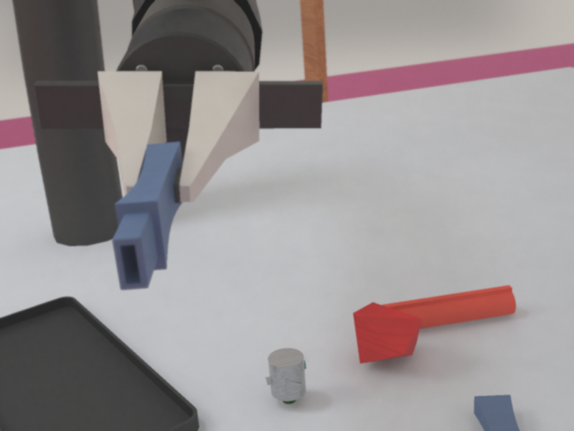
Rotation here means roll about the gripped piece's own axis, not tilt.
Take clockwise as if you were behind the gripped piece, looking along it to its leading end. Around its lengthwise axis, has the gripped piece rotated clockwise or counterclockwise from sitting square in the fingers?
Clockwise
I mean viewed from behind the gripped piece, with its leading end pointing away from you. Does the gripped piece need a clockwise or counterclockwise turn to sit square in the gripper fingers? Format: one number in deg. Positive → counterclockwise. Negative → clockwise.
4
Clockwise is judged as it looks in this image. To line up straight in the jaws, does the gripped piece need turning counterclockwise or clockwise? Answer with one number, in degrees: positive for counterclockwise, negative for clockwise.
-4
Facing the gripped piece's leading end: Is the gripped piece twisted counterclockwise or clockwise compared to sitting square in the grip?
Counterclockwise
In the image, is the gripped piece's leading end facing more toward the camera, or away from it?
Toward
